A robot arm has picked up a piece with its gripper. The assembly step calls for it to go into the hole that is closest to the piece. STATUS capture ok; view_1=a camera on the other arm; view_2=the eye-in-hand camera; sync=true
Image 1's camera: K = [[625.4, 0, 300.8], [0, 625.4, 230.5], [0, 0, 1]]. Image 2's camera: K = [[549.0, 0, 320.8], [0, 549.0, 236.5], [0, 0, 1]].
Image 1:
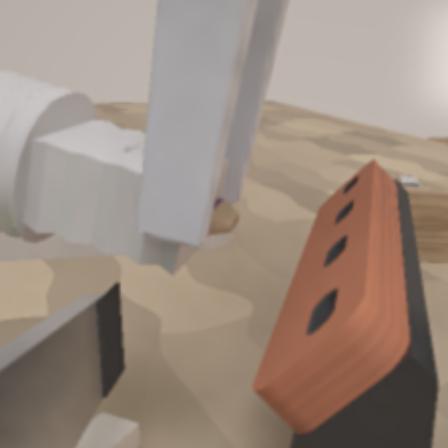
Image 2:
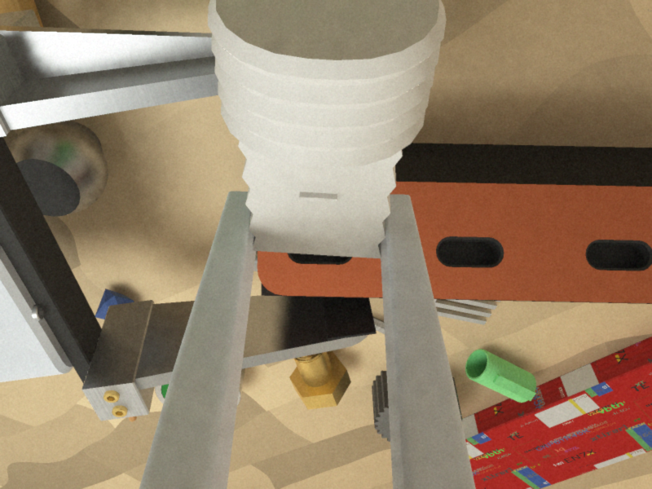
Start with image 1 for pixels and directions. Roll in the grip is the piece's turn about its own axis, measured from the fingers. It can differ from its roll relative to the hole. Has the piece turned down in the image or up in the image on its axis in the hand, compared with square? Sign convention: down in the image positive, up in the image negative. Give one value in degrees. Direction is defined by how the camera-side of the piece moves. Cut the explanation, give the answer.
2
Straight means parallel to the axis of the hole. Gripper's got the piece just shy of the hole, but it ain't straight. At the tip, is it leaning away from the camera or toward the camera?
Toward
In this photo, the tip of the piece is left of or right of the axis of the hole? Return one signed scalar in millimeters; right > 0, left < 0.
0
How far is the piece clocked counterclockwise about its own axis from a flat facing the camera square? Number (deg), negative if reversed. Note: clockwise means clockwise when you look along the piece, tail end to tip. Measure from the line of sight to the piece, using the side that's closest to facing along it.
-22
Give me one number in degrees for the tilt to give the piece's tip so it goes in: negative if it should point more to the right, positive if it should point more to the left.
+28°
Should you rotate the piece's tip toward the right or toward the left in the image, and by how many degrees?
Toward the left, 28°
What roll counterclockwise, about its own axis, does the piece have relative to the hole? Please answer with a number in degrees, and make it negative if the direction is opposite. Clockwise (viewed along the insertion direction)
-2
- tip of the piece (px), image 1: (234, 223)
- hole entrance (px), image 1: (322, 310)
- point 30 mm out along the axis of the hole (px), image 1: (232, 218)
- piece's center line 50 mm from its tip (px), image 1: (28, 158)
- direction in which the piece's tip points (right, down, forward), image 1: [0.95, 0.30, -0.05]
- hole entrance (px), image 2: (320, 248)
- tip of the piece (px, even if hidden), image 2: (317, 238)
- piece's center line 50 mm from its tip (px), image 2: (325, 58)
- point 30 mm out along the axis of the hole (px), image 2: (320, 238)
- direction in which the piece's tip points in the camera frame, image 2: [-0.03, 0.60, 0.80]
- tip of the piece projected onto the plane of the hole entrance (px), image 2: (318, 248)
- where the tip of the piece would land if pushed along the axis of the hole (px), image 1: (321, 312)
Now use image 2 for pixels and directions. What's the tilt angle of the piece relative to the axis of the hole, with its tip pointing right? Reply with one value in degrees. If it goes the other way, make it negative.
-2
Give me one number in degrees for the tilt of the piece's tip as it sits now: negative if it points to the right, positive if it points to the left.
+2°
